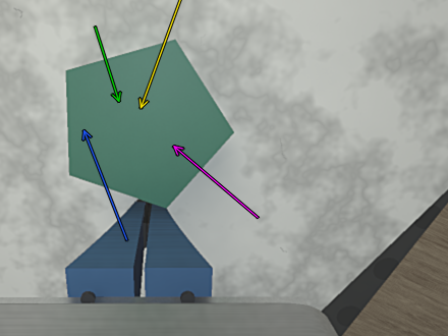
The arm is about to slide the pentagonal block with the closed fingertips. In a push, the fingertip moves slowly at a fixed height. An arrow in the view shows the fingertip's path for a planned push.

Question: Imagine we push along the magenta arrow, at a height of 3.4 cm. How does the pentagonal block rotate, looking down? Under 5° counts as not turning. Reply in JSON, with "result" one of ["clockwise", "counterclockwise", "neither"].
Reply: {"result": "neither"}
